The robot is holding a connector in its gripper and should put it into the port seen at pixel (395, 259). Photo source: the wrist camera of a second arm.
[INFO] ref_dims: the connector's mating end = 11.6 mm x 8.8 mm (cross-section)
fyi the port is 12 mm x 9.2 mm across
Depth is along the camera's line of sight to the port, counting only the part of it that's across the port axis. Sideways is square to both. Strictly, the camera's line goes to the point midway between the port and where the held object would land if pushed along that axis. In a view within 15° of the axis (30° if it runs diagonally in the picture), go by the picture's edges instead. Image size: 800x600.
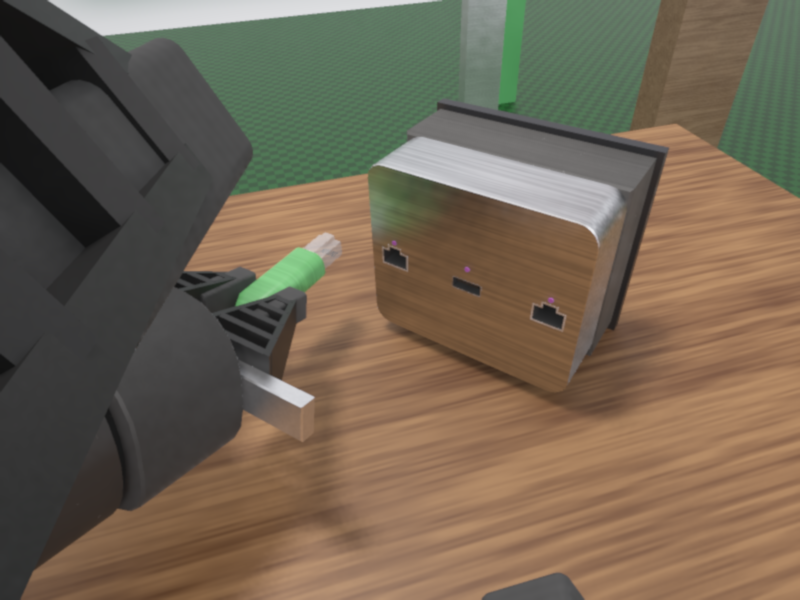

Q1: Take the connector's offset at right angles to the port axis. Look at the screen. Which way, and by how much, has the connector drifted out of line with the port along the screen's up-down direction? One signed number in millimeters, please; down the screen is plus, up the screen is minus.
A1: -23 mm
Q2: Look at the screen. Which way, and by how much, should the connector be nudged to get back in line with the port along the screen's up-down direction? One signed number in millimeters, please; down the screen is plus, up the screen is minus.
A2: +23 mm
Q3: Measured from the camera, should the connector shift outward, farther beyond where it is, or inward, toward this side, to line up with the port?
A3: Inward
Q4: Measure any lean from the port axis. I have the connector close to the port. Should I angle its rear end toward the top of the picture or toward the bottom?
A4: Top
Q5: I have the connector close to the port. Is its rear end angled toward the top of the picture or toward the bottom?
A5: Bottom
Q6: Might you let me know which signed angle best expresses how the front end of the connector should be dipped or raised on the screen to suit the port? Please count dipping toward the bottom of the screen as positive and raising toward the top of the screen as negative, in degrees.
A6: +2°
